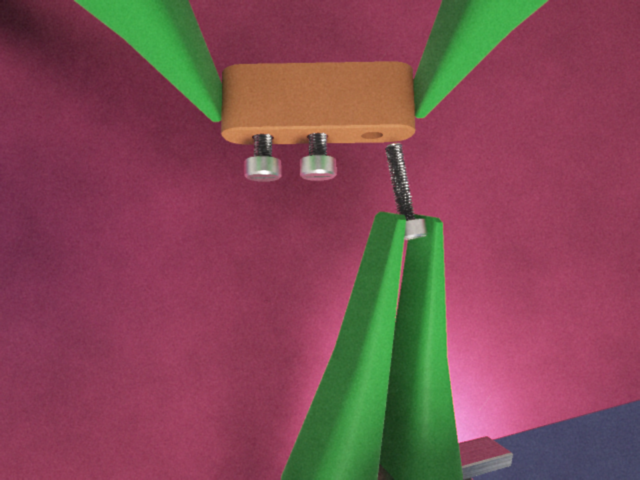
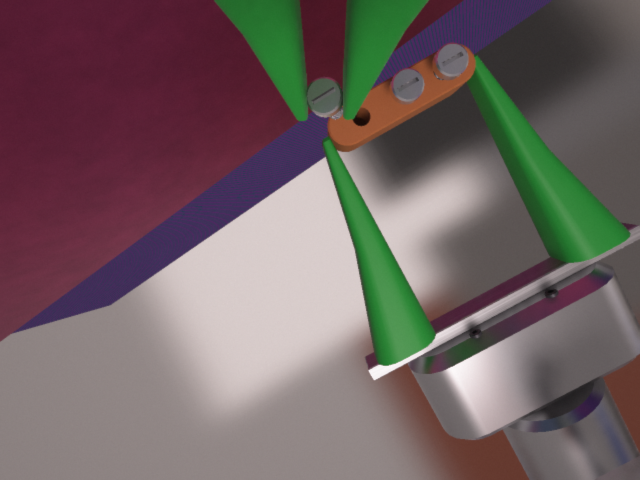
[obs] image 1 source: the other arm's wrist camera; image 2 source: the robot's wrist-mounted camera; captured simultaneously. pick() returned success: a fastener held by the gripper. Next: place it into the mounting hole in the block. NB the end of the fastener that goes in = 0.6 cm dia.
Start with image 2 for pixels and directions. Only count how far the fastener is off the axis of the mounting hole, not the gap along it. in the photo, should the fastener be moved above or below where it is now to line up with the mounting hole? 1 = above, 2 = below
2

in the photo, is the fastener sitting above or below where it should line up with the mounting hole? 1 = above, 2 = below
1

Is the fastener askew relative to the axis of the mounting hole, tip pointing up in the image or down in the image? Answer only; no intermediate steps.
Up

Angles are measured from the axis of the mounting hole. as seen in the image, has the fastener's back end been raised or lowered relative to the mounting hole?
it's been lowered.

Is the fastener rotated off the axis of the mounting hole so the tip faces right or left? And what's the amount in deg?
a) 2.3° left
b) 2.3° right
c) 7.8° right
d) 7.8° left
c

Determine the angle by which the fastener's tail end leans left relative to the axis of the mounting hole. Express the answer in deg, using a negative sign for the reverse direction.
7.8
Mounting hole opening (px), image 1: (372, 135)
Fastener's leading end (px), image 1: (393, 145)
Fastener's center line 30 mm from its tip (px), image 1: (409, 235)
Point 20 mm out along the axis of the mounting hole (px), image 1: (373, 197)
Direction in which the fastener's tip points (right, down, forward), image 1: [-0.16, -0.98, 0.09]
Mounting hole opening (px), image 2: (361, 116)
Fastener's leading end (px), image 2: (335, 111)
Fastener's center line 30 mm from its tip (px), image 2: (324, 96)
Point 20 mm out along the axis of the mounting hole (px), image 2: (365, 104)
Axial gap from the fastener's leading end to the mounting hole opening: 1 mm
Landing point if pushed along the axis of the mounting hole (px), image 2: (335, 112)
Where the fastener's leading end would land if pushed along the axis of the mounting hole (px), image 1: (393, 141)

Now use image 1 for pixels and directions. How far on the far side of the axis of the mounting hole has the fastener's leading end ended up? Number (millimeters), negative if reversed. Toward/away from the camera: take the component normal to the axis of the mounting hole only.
7

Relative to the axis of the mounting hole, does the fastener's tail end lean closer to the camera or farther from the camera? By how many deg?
Farther, 2.1°

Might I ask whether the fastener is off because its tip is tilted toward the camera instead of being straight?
Yes

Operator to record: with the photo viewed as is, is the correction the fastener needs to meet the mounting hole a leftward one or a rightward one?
Leftward

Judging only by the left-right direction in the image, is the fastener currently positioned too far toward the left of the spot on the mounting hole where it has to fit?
No
